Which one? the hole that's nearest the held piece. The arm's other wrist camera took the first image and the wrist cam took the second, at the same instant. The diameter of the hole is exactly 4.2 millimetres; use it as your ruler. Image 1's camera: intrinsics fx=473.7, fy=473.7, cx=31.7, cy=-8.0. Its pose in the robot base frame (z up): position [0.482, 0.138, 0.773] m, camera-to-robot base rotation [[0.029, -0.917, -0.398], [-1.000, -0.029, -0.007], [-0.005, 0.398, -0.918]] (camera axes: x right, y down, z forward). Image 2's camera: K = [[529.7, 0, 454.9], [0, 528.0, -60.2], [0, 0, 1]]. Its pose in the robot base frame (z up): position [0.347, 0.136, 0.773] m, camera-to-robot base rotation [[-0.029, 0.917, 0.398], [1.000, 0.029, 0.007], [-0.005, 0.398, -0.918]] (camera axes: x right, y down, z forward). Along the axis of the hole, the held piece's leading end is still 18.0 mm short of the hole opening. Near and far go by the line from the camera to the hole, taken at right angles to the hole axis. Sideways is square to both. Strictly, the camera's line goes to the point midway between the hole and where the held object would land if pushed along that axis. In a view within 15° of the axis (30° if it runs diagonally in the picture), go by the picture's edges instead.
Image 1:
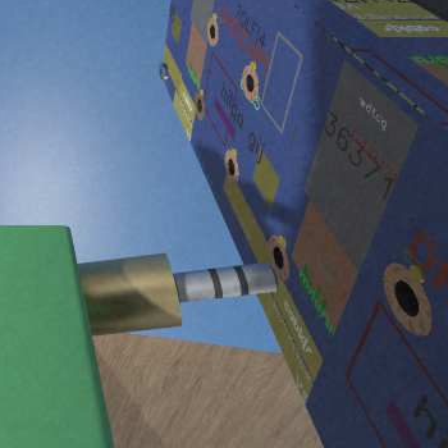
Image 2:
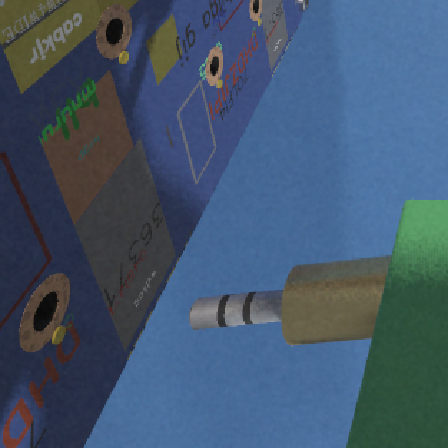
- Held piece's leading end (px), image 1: [274, 276]
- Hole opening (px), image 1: [406, 298]
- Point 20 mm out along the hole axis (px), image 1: [260, 297]
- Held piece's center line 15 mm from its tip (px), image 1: [165, 289]
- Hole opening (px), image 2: [46, 311]
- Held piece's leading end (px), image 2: [194, 313]
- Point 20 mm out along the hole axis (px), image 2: [201, 312]
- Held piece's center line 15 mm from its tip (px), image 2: [302, 303]
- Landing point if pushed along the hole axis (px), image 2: [58, 312]
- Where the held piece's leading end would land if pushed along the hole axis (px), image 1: [405, 277]
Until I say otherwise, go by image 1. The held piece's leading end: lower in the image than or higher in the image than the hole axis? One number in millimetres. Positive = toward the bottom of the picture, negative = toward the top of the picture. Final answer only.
-2.5
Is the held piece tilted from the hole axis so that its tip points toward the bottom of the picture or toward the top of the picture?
Up
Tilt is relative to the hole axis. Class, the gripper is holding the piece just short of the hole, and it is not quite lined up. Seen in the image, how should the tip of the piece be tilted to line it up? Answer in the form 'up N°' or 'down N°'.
down 6°
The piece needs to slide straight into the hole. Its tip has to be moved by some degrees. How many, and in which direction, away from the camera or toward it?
8 degrees, away from the camera.
